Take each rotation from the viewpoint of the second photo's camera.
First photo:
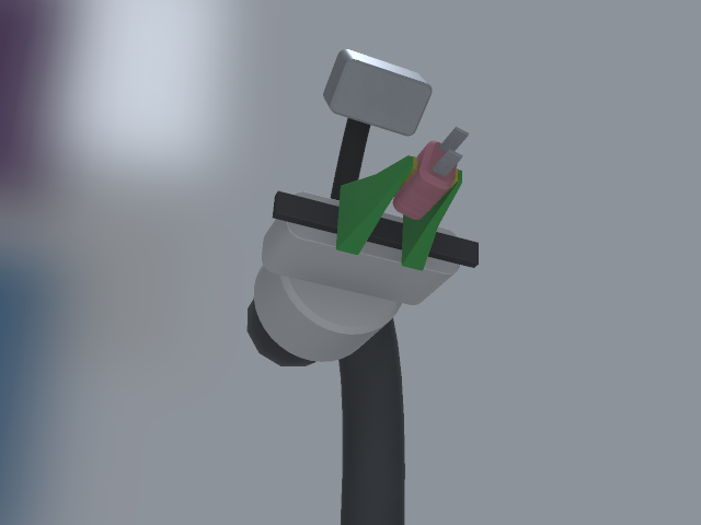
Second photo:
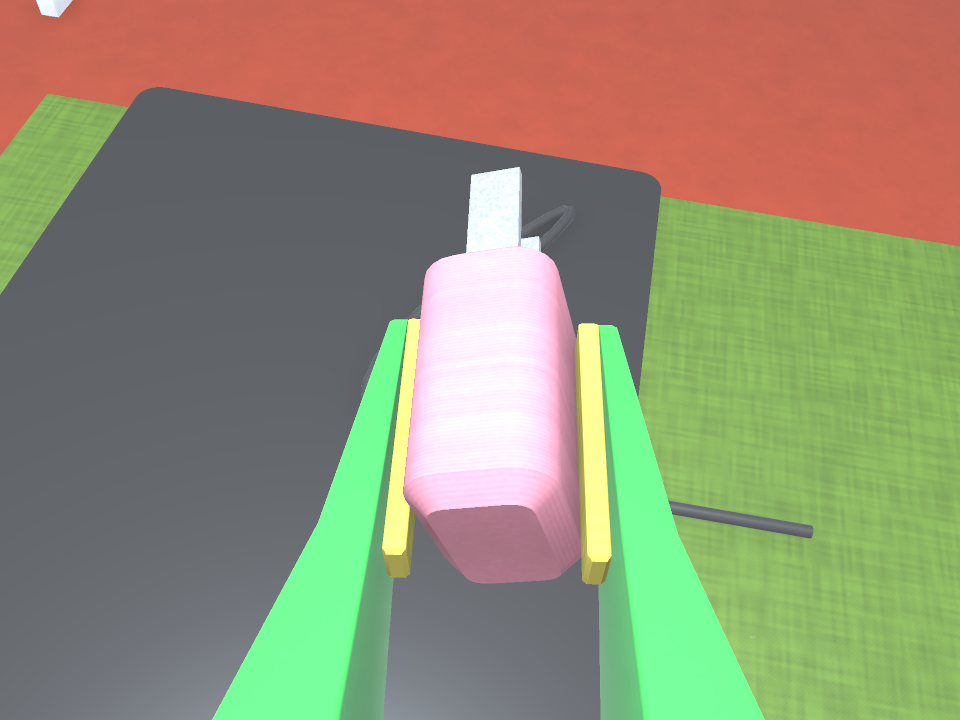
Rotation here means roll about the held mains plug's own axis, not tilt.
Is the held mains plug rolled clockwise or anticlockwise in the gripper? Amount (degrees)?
anticlockwise, 14°
